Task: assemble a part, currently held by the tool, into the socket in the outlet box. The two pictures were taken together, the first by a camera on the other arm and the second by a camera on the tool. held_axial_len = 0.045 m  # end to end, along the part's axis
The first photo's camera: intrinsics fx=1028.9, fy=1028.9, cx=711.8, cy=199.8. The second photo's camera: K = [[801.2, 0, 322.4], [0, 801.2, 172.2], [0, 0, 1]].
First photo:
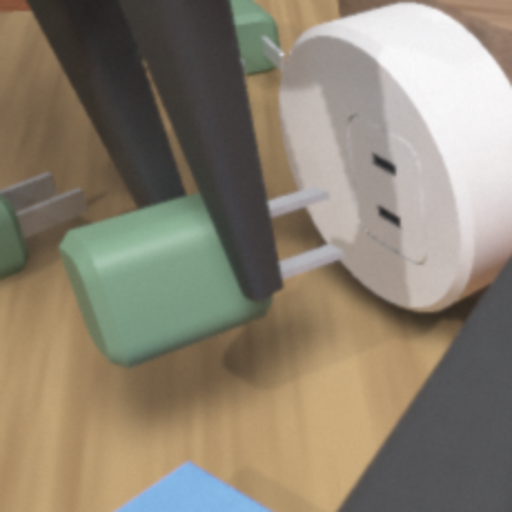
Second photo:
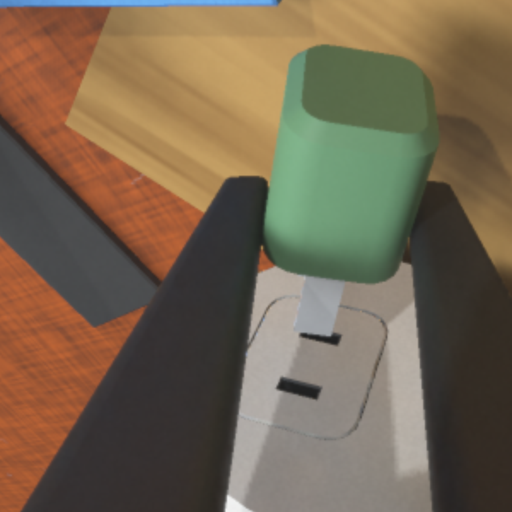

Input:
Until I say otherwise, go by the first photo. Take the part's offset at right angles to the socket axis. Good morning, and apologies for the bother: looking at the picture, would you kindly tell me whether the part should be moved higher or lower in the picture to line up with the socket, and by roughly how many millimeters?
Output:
Higher, by 1 mm
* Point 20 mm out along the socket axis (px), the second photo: (309, 283)
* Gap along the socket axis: 13 mm
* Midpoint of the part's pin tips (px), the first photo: (331, 221)
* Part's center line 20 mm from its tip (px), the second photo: (333, 219)
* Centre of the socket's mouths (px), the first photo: (386, 191)
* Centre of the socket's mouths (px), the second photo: (310, 360)
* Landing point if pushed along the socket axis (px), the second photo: (314, 354)
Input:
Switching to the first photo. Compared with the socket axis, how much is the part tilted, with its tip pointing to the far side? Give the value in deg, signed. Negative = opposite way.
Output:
-8
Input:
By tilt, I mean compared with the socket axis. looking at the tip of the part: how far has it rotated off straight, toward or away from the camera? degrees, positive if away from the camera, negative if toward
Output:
-8°
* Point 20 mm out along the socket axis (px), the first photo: (302, 226)
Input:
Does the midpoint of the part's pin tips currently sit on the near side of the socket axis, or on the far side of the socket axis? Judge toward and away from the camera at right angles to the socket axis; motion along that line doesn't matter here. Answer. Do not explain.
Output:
Far side
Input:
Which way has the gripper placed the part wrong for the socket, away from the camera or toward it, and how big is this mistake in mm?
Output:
Away from the camera, 1 mm.
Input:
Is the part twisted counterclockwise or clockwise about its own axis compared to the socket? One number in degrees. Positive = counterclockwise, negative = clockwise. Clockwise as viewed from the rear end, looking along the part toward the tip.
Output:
16
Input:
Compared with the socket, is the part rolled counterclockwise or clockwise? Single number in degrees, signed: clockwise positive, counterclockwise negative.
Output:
-16
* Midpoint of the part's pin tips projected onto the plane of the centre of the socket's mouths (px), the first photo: (386, 197)
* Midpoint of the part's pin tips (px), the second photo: (313, 303)
